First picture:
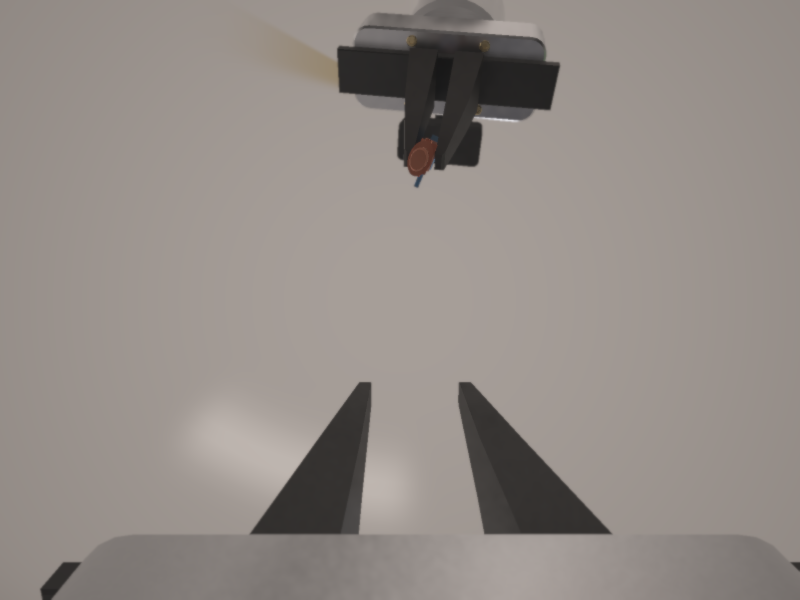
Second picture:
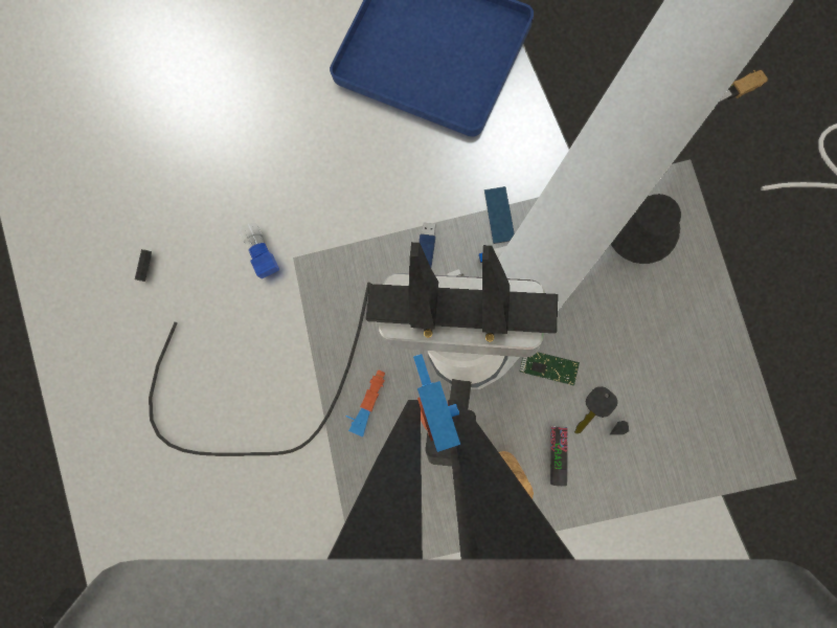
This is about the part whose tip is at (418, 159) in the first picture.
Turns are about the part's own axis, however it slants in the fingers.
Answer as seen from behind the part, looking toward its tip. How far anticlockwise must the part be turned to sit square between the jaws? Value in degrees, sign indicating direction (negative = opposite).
-17.7
